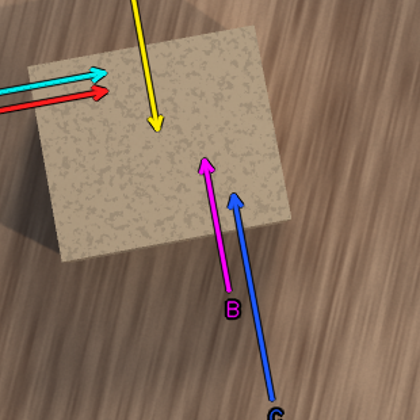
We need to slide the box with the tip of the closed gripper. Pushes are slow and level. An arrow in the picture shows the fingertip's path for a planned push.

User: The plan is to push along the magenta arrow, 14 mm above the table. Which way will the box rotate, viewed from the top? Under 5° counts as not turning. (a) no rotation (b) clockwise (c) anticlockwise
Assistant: c

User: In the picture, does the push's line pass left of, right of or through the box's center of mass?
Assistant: Right of it

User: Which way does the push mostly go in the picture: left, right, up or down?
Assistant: up

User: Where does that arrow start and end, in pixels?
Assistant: From (228, 290) to (204, 160)
